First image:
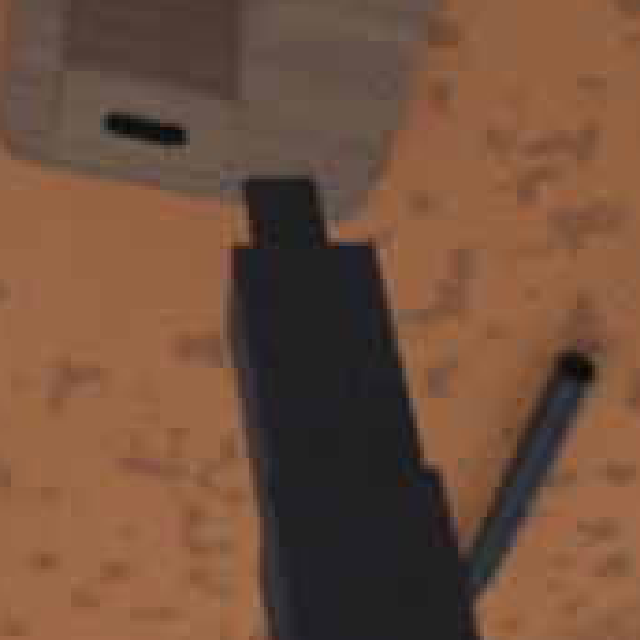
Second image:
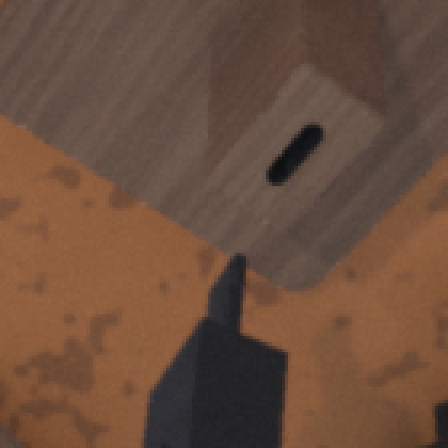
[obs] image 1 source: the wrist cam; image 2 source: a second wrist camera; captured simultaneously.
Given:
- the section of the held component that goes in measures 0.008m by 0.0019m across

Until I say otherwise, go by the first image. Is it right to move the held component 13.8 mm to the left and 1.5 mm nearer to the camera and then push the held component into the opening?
Not yet. Tilt the held component's rear end 7° to the left, pivoting on its tip. Turn it 10° clockwise, as seen from its rear end. Then make that move, and slide it straight in.
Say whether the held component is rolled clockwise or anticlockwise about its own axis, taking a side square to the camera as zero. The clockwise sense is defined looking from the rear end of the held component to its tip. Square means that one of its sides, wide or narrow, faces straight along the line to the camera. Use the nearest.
clockwise
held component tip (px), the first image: [279, 183]
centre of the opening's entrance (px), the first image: [146, 130]
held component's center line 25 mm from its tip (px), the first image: [313, 356]
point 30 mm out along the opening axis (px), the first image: [138, 331]
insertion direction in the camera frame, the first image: [-0.06, -0.83, 0.55]
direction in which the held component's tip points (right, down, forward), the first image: [-0.17, -0.84, 0.52]
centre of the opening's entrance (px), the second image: [294, 155]
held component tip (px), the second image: [228, 276]
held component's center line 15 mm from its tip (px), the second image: [217, 373]
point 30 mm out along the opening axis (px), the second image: [298, 338]
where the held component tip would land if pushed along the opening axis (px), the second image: [228, 244]
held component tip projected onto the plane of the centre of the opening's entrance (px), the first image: [278, 148]
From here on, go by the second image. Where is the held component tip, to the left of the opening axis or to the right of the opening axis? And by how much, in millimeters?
7.6 mm left
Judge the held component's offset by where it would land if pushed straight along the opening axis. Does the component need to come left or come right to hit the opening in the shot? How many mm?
Right, 7.6 mm
